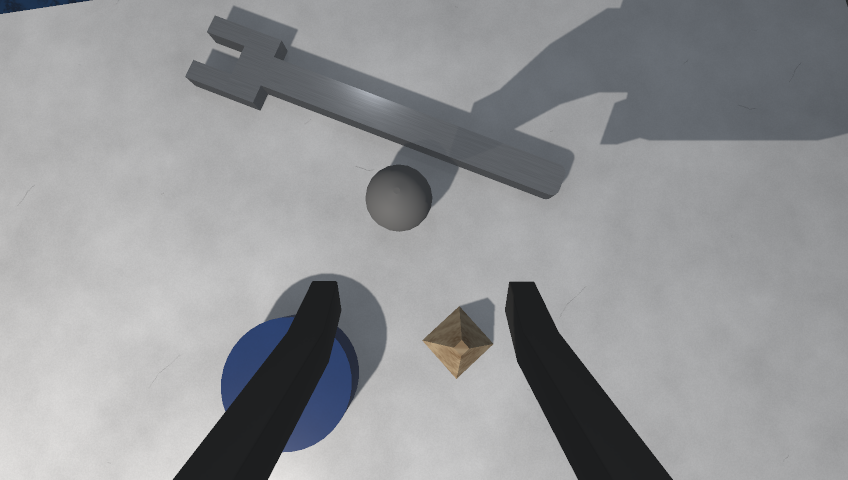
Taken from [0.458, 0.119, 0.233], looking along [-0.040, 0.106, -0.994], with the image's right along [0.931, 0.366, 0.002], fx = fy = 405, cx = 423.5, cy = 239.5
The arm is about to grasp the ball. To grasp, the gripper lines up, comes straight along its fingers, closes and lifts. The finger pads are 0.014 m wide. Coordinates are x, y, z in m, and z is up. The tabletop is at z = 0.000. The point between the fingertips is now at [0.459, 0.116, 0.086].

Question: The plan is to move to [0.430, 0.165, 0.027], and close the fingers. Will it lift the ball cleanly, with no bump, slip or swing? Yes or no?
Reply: Yes
